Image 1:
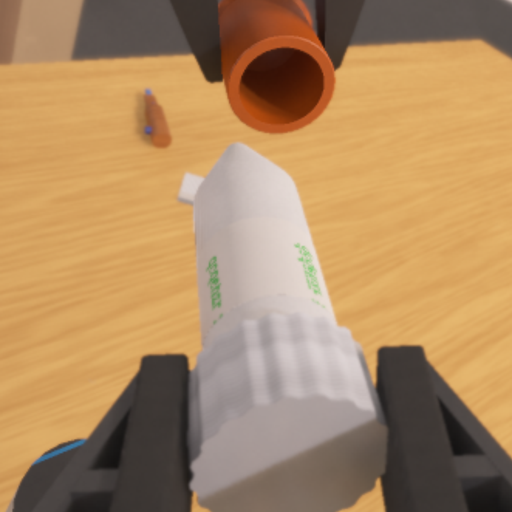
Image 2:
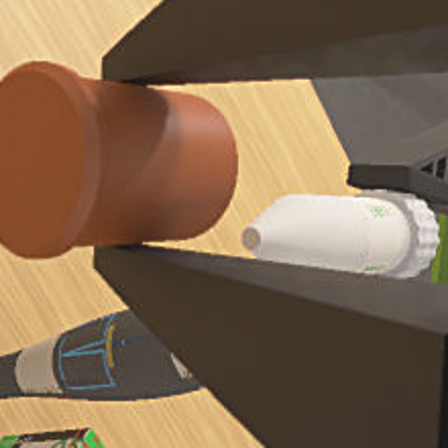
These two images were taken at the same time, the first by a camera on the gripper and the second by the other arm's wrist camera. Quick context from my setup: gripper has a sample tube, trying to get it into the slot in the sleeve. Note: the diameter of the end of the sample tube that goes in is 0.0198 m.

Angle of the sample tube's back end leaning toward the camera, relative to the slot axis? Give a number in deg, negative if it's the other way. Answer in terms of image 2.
0
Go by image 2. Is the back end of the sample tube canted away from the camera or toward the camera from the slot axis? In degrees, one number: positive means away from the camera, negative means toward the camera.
0
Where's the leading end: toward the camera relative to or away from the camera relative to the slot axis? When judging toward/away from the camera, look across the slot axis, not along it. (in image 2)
Away
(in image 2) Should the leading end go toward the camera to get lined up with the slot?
Yes
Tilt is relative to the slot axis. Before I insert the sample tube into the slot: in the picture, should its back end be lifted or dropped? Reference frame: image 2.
Lifted
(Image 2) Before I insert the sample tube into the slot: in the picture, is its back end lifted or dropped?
Dropped
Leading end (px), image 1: (236, 152)
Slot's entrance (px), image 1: (282, 87)
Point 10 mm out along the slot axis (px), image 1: (289, 106)
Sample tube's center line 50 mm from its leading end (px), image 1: (269, 338)
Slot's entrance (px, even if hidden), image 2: (178, 167)
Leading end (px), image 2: (250, 238)
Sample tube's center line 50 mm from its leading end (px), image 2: (360, 236)
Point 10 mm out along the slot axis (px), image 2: (211, 168)
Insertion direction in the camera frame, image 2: [-0.70, 0.01, -0.71]
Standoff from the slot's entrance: 25.8 mm
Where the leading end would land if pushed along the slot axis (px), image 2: (172, 244)
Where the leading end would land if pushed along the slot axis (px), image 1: (223, 95)
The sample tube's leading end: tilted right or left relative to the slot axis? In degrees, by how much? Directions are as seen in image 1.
Right, 1°
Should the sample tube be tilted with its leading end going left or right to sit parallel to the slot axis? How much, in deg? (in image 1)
Left, 1°
